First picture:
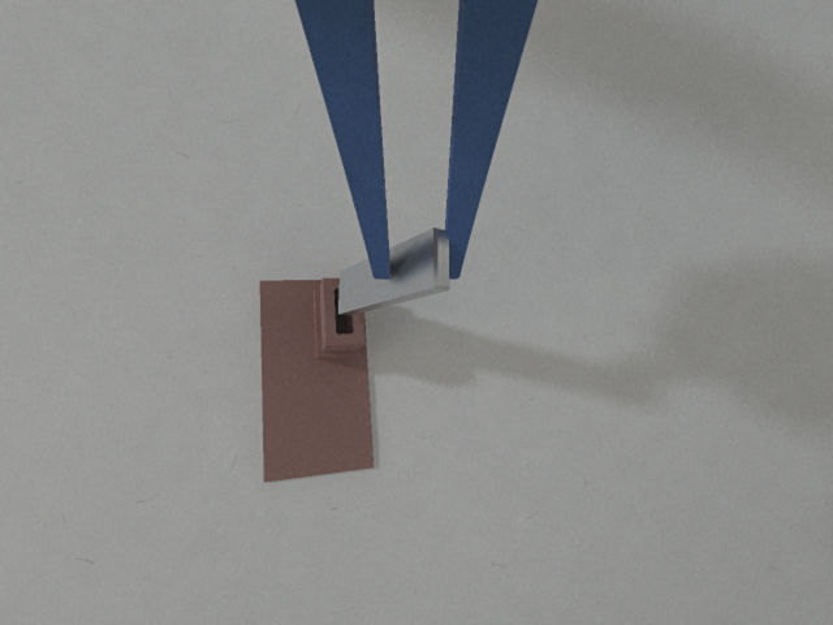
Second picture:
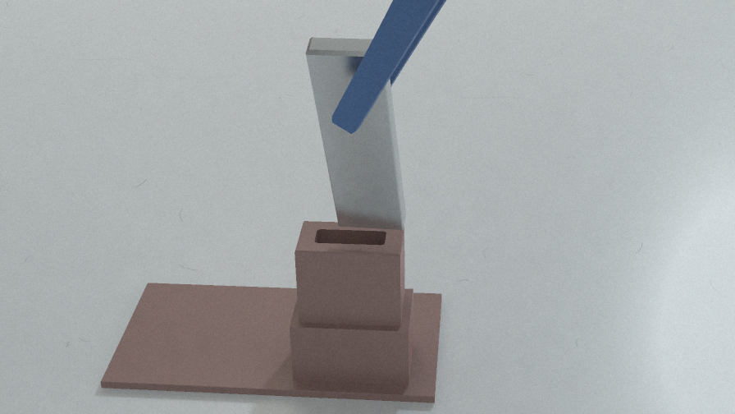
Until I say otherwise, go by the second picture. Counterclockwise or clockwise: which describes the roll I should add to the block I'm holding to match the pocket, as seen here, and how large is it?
Counterclockwise, 5°.
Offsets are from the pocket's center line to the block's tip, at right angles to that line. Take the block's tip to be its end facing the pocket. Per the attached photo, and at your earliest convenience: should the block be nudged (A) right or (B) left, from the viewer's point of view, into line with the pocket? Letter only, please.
B
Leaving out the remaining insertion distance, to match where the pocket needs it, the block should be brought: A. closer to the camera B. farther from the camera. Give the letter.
B
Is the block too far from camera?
No
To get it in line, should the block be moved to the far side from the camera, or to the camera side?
To the far side from the camera, 0.7 mm.
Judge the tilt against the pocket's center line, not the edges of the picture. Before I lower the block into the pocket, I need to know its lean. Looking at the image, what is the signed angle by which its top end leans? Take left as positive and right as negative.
5°
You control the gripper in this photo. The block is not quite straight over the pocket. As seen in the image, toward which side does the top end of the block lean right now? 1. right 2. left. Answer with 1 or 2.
2
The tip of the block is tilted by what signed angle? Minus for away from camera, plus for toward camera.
-20°
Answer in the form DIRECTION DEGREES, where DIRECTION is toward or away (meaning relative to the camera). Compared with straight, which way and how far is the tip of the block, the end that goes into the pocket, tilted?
away 20
